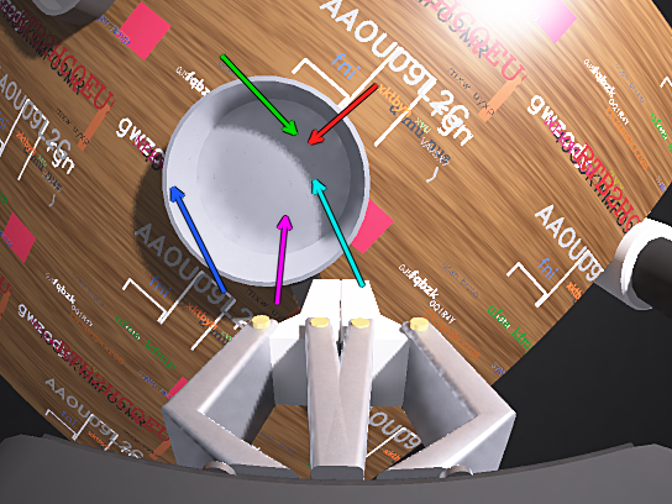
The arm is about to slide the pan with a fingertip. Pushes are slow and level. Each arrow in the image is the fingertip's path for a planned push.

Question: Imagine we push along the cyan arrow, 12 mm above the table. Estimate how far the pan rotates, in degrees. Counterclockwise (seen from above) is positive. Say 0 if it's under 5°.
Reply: 17
